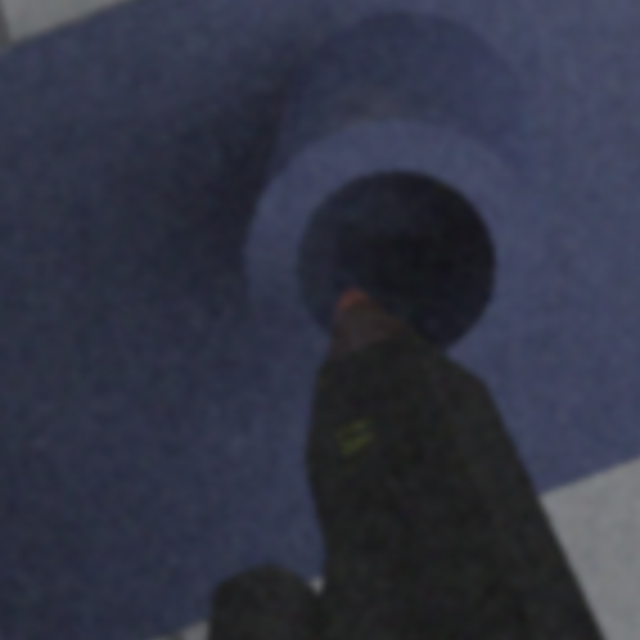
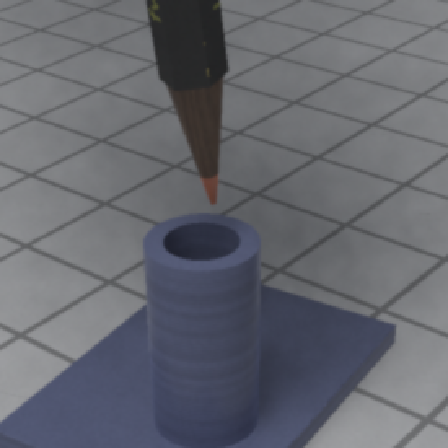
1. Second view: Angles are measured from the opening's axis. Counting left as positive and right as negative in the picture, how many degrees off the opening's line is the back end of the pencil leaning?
7°
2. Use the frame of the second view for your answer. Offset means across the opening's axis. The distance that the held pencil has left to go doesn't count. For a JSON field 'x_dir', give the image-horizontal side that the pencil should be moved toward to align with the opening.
left
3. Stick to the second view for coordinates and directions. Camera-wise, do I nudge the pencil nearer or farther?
nearer
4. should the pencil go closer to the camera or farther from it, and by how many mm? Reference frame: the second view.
closer to the camera, 1.7 mm
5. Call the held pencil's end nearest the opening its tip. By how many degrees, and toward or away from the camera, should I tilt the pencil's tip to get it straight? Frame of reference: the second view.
5 degrees, toward the camera.
